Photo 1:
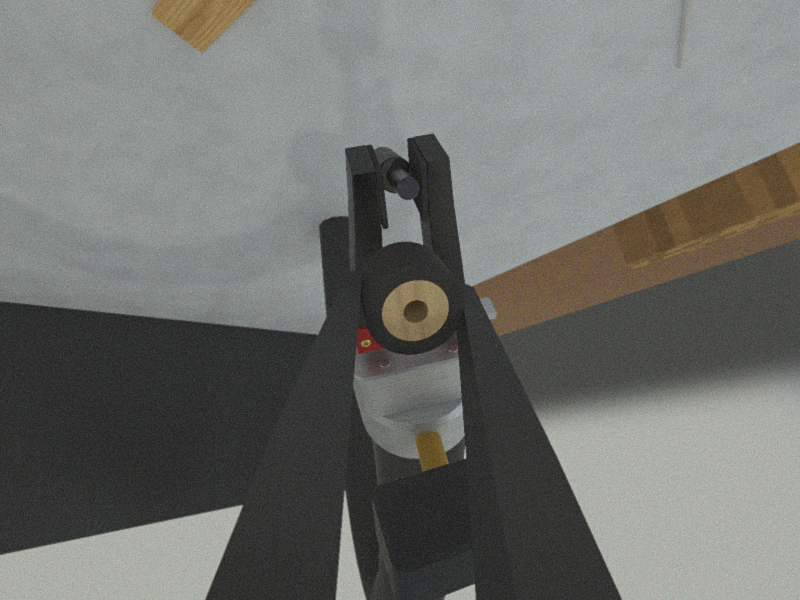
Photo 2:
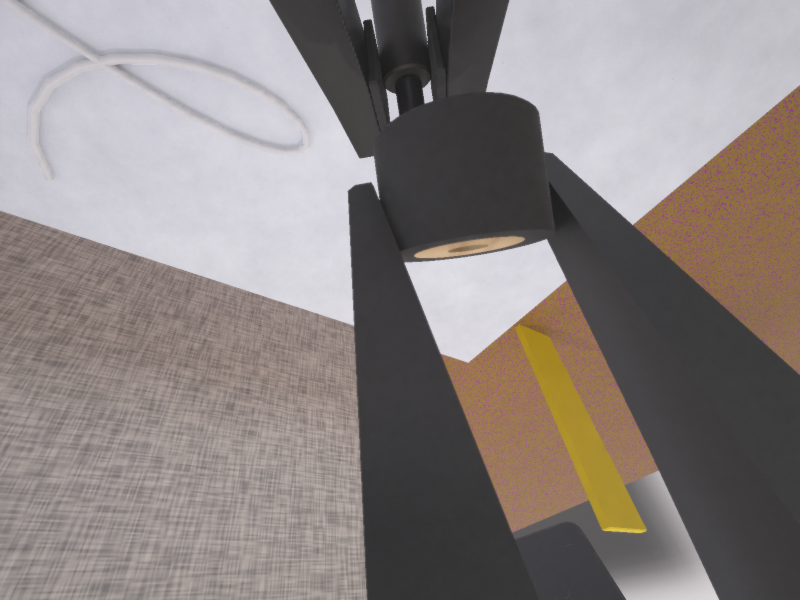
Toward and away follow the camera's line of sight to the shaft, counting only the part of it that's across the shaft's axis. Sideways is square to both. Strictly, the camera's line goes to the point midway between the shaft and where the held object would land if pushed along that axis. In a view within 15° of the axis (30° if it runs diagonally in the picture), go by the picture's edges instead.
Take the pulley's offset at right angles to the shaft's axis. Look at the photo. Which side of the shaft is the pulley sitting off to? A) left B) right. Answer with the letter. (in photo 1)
A

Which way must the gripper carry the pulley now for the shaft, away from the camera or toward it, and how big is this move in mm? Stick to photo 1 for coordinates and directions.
Toward the camera, 25.8 mm.

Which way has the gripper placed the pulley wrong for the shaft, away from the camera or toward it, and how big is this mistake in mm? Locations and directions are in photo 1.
Away from the camera, 25.8 mm.
